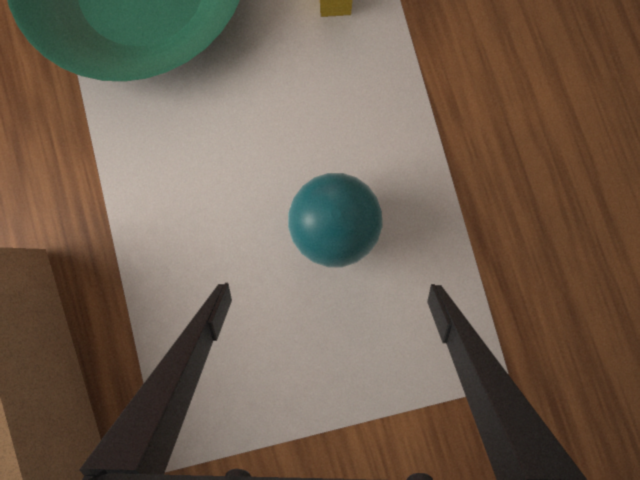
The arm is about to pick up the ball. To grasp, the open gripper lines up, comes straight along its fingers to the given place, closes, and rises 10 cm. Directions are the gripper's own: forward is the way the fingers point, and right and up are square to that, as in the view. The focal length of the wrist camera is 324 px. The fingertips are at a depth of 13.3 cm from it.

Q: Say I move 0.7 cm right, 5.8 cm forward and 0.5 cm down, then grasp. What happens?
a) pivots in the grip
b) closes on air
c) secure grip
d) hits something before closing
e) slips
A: c

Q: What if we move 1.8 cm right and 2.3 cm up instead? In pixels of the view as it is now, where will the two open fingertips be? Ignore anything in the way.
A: (269, 245) and (489, 245)

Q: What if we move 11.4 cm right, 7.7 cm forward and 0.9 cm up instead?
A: (454, 196) and (594, 195)
